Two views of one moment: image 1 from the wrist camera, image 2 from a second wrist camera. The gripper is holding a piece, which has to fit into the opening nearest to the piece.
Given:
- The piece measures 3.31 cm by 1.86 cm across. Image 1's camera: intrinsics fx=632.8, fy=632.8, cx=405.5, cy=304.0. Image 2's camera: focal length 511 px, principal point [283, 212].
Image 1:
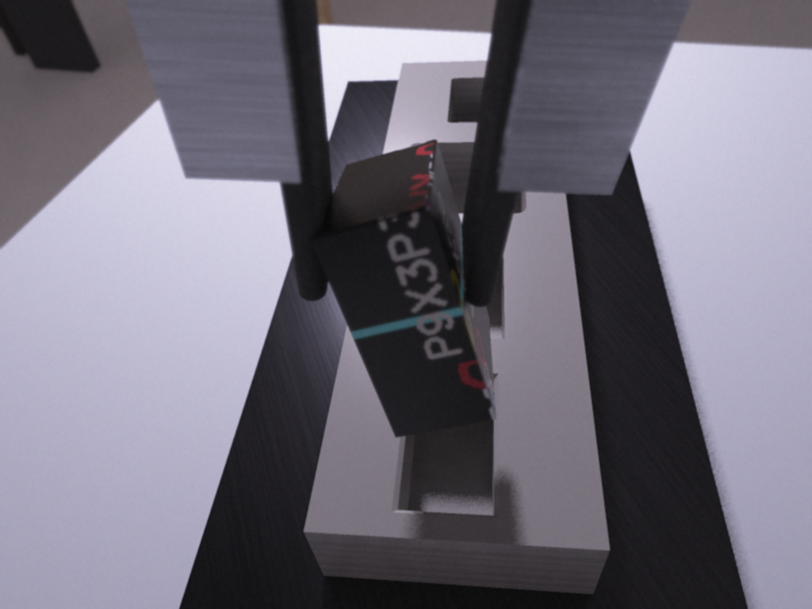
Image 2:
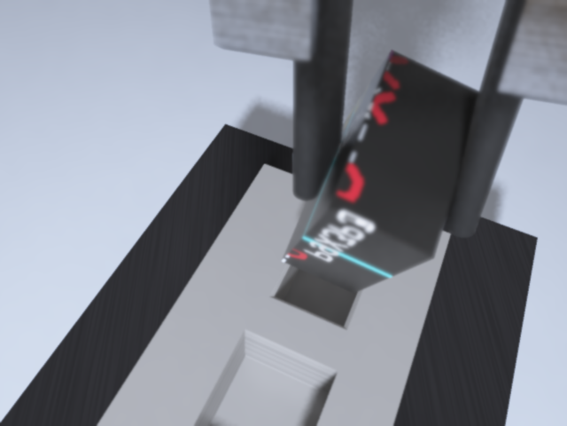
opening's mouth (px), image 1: [449, 437]
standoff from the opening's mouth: 2.20 cm
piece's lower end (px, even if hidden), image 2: [341, 216]
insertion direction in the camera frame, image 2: [-0.05, 0.59, 0.80]
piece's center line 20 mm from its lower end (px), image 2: [368, 189]
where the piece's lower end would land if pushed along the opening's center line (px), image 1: [450, 432]
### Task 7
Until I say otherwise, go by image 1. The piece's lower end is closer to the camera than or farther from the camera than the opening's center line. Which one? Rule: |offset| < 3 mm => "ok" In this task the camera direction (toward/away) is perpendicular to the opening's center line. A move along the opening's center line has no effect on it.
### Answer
ok
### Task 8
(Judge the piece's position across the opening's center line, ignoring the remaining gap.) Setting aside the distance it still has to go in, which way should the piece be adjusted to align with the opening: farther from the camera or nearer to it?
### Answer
Nearer
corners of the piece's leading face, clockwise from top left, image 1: [410, 337], [487, 320], [494, 419], [398, 437]
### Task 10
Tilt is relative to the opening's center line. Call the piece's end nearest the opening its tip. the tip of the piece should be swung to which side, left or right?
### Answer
left
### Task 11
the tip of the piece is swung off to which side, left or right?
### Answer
right
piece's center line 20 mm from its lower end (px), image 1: [418, 290]
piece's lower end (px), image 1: [447, 373]
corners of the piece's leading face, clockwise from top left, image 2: [330, 146], [393, 175], [352, 291], [283, 260]
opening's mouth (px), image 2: [332, 258]
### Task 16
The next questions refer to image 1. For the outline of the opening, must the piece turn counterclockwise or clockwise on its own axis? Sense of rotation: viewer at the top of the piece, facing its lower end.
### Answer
clockwise
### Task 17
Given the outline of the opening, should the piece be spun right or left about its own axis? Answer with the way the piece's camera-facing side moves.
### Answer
left
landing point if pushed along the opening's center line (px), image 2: [329, 262]
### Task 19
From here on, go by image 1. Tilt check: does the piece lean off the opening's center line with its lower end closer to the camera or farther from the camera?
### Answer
closer
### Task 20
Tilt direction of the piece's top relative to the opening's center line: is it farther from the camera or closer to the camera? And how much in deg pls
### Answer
16° farther
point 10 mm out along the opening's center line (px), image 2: [337, 239]
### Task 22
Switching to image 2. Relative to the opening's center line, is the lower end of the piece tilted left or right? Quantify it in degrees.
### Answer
12° left
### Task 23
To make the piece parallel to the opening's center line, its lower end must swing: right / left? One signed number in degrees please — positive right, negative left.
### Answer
12
